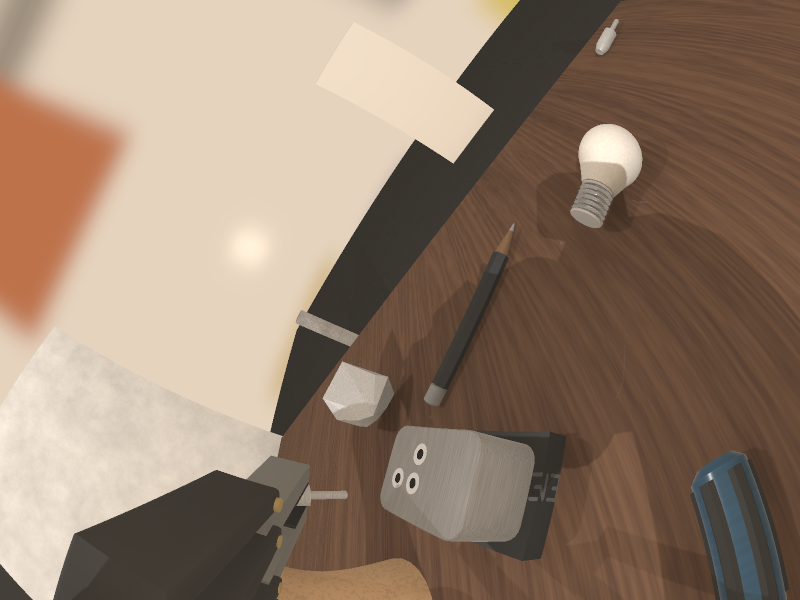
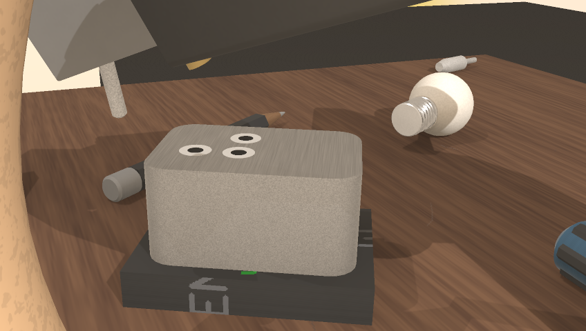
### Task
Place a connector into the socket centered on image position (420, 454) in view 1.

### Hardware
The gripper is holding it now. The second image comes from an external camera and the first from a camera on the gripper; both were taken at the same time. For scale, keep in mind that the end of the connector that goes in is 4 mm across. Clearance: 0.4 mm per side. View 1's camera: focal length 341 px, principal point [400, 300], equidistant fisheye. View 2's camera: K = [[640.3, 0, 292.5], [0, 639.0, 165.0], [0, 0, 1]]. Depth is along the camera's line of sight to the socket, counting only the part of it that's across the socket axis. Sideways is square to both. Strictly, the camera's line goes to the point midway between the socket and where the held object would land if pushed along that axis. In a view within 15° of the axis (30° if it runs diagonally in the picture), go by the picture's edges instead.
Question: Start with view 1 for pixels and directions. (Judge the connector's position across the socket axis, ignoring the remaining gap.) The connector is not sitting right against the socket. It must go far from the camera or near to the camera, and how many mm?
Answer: Near to the camera, by 32 mm.

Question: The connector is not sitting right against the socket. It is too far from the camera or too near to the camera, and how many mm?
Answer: Too far from the camera, by 32 mm.

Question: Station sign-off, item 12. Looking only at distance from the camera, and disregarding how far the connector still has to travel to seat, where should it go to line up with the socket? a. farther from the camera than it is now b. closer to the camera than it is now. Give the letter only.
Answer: b

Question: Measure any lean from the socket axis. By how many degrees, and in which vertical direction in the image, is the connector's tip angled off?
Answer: 15° up

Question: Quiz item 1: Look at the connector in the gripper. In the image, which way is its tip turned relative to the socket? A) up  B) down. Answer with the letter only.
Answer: A

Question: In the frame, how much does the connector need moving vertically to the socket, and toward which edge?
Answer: 25 mm, toward the top edge
